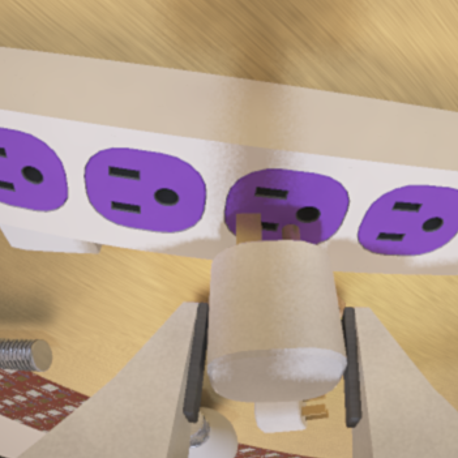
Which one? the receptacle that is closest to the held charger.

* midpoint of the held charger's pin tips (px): (268, 229)
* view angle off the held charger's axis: 51°
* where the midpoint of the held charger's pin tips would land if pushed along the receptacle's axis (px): (268, 225)
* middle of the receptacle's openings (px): (286, 212)
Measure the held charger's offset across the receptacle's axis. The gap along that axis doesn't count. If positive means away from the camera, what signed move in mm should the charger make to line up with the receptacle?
-5 mm
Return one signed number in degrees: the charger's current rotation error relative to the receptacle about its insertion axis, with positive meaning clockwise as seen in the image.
-10
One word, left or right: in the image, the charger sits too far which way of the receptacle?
left
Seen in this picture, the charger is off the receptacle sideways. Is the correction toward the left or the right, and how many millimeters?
Toward the right, 5 mm
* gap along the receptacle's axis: 1 mm
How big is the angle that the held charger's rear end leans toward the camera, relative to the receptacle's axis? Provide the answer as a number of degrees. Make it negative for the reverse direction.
-1
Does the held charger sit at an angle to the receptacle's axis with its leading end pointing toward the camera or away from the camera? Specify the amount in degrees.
toward, 1°
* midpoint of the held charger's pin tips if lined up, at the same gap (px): (286, 216)
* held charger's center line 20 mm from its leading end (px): (271, 292)
